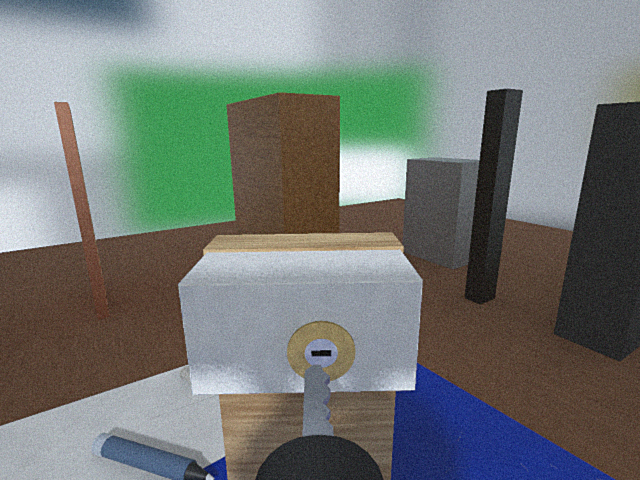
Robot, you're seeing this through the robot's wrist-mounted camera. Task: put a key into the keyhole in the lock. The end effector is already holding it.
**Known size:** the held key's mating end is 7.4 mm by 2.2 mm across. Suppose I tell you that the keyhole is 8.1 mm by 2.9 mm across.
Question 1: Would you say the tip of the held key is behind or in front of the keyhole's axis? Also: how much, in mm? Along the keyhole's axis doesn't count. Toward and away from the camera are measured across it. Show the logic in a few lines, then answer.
Tip at [317, 367], keyhole at [321, 353]
Gap along the axis ≈ 31.8 mm
Pushed straight in, it lands at [316, 317]
Its miss has a component of 35.9 px toward the viewer
Scale that way ≈ 2.22 px/mm
Offset = 35.9 / 2.22 = 16.2 mm
Answer: 16.2 mm in front
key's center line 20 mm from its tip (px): [317, 416]
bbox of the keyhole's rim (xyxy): [311, 349, 331, 356]
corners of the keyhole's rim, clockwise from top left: [311, 350], [331, 349], [331, 356], [311, 356]
